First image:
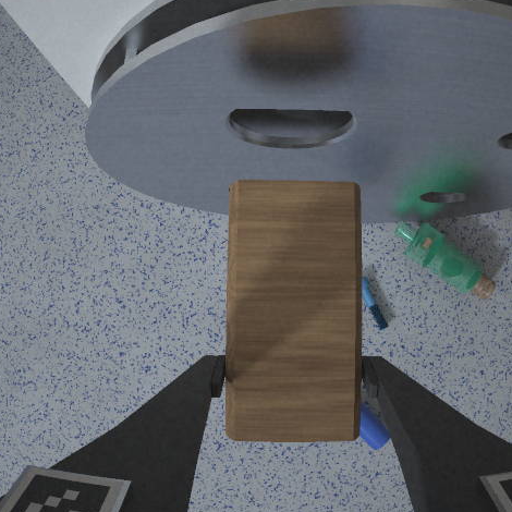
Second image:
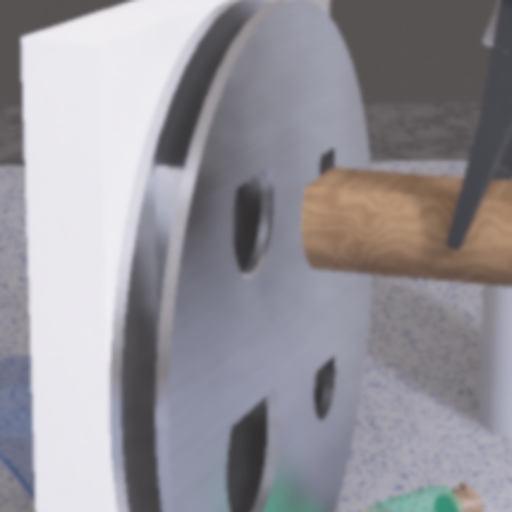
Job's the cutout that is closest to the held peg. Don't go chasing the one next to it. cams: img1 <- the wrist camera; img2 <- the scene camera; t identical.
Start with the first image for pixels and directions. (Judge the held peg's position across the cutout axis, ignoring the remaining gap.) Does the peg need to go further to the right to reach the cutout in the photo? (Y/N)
N

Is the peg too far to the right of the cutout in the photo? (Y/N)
Y

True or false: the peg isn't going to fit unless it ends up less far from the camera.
False

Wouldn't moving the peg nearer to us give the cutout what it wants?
No

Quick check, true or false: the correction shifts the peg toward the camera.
False
